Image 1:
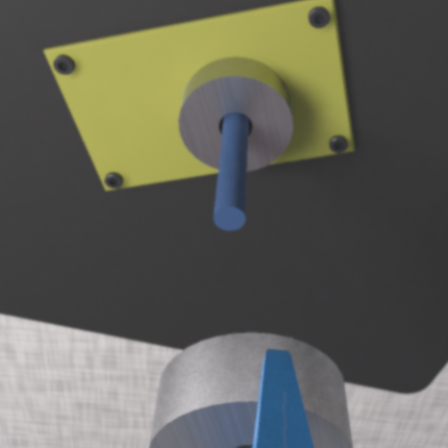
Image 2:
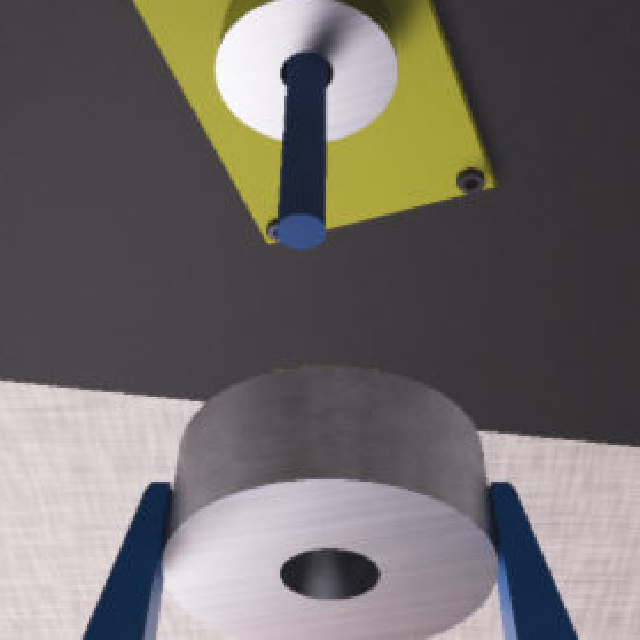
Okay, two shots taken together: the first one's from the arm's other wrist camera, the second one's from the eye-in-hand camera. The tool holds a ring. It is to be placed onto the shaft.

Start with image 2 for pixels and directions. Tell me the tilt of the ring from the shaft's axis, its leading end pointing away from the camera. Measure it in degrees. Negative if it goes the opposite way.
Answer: 0
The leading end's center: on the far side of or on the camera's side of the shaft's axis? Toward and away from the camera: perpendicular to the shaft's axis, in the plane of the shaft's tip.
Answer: Camera's side
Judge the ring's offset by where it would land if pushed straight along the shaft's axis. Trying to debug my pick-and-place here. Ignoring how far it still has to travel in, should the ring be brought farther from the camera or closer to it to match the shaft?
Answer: Farther
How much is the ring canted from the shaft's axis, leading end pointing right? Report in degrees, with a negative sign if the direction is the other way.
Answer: 0
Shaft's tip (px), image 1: [229, 218]
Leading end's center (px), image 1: [251, 391]
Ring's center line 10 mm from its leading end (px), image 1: [251, 441]
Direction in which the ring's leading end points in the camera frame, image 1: [0.00, -0.54, 0.84]
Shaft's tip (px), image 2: [301, 232]
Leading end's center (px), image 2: [330, 459]
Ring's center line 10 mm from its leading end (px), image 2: [330, 542]
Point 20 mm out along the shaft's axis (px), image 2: [297, 331]
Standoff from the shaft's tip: 45 mm
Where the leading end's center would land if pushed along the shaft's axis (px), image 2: [330, 201]
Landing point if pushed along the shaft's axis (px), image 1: [253, 235]
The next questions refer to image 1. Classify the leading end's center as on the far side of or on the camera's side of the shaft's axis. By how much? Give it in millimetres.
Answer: 6 mm to the far side
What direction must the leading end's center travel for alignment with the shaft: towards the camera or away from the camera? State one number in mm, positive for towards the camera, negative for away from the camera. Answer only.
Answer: 6
